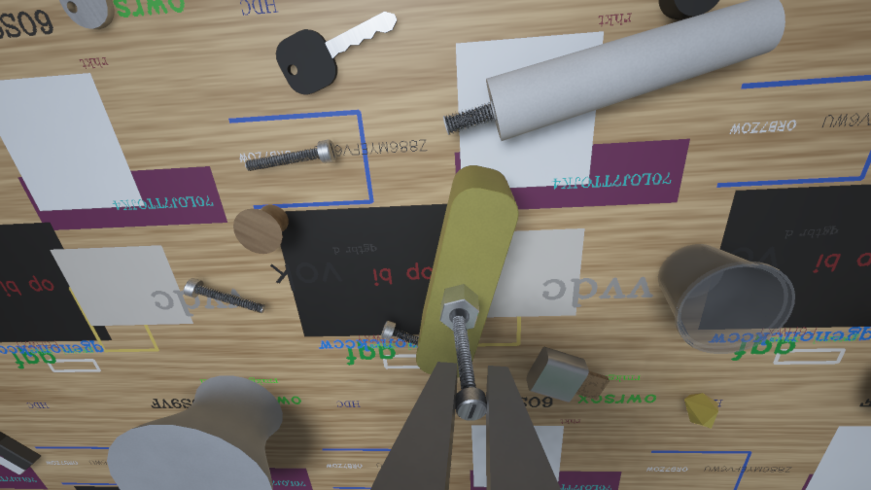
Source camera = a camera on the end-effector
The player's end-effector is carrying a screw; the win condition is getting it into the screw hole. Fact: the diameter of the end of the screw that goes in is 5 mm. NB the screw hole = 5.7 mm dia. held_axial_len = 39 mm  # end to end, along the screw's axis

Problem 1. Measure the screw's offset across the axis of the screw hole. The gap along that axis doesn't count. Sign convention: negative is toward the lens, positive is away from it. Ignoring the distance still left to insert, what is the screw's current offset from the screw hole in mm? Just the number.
1.3
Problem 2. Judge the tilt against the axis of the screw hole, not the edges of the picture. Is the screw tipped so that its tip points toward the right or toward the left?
Its tip points toward the left.
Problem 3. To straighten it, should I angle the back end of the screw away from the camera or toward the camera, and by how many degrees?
Toward the camera, 6 degrees
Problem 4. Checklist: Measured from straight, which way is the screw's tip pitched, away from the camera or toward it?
The tip is pitched 6° toward the camera.
